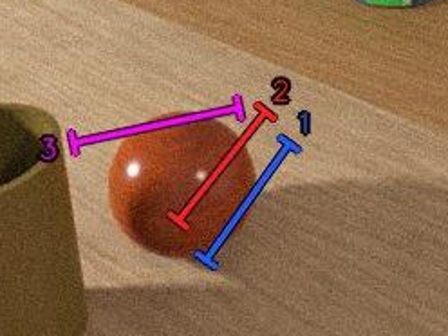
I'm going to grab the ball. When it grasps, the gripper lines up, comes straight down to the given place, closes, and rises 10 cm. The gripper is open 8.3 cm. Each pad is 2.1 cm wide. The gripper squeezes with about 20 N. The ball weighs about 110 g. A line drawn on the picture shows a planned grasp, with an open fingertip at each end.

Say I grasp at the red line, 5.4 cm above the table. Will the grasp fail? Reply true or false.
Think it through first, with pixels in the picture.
Open fingertips: [178, 220] and [265, 111]
Way in: clear.
The fingers overlap it by 1.3 cm from their tips.
They meet a corner or a slope.
That's too steep for friction to hold.
Answer: true
